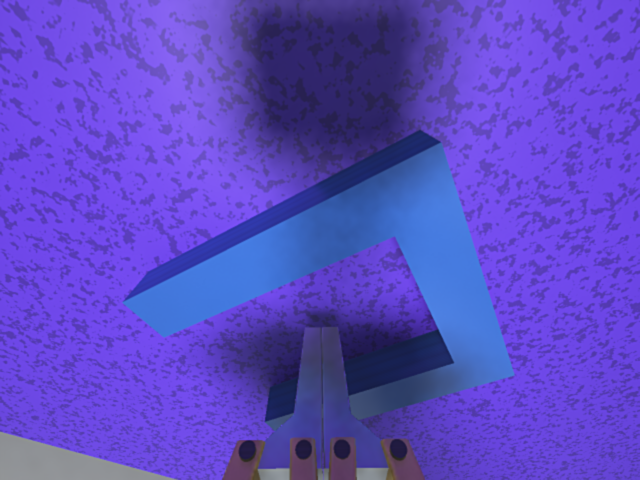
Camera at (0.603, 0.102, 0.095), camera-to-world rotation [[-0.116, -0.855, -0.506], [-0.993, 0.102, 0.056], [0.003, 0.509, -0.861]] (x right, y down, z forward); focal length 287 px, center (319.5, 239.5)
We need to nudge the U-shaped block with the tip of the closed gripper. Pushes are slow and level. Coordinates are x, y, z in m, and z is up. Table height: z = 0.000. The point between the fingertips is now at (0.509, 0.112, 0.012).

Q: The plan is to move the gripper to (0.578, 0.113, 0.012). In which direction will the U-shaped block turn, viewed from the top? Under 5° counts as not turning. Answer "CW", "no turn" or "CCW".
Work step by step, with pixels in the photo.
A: The push goes from (321, 335) to (292, 173).
In the photo, it goes mostly up.
The center of mass is at (360, 315). Projected to the push's height, it's at (360, 321).
The push's line passes left of the center of mass.
Pushing up, left of the center of mass, turns it clockwise.
Answer: CW
